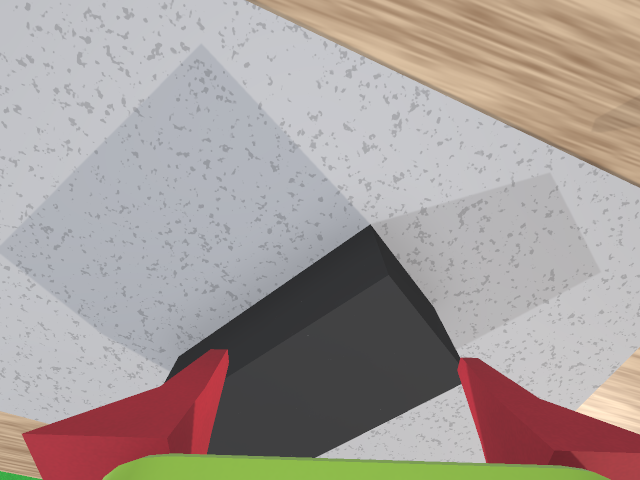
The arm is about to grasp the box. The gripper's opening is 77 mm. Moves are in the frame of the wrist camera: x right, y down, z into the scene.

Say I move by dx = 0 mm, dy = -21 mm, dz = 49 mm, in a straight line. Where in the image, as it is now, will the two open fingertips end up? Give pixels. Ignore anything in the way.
(257, 276) and (417, 281)

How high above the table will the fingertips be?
62 mm

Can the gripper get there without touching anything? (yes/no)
yes

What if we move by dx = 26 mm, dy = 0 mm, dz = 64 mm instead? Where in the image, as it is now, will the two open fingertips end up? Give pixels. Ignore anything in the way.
(311, 313) and (458, 318)

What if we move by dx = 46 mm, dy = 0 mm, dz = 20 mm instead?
(359, 338) and (554, 344)

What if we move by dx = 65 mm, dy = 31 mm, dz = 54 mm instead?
(390, 382) and (546, 387)

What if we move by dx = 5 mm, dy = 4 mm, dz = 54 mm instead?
(267, 326) and (423, 332)

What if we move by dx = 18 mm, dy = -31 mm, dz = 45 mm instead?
(293, 256) and (458, 261)

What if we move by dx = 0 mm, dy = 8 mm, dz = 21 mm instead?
(242, 359) and (437, 365)

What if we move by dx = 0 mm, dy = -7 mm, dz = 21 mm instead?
(242, 319) and (437, 326)

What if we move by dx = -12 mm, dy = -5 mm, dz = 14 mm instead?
(206, 328) and (412, 335)
